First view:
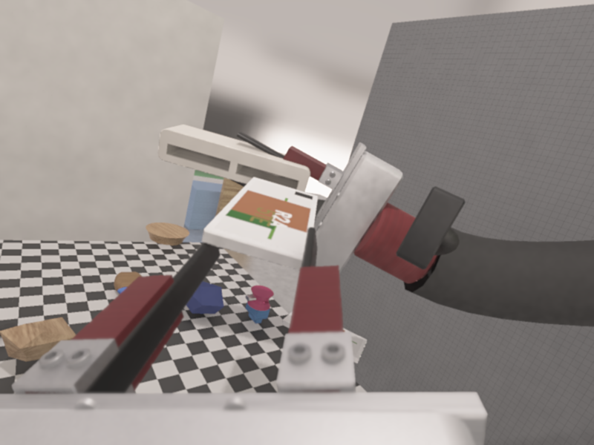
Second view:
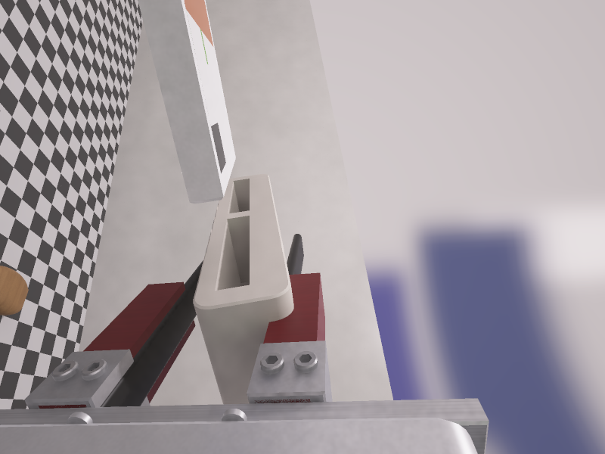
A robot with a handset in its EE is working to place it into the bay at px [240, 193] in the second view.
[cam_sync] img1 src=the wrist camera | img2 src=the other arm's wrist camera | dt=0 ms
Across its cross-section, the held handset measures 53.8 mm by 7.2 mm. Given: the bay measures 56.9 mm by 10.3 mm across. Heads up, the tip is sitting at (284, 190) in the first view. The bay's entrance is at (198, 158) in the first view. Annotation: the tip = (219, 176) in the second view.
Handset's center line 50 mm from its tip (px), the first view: (275, 210)
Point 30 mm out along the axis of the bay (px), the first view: (186, 164)
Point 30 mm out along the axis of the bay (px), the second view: (229, 137)
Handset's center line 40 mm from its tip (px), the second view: (184, 15)
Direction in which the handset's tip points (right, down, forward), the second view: [0.12, 0.92, 0.37]
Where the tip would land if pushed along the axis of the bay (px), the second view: (239, 269)
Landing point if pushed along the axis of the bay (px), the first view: (287, 181)

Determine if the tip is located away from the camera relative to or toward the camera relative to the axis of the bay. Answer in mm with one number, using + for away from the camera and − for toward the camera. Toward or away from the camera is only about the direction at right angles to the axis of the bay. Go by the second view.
-81.3

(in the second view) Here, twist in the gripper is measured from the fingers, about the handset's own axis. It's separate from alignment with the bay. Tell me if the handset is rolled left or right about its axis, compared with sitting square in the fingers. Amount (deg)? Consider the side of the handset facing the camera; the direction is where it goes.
Left, 22°

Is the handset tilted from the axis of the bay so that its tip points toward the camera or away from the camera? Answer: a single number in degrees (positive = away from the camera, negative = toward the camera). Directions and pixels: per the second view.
-3

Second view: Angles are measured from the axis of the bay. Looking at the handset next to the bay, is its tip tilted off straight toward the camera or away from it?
Its tip is tilted off toward the camera.

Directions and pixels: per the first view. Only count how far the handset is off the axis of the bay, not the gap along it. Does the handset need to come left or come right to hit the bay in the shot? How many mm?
Left, 79.0 mm

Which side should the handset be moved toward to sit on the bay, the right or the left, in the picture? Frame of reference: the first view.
left
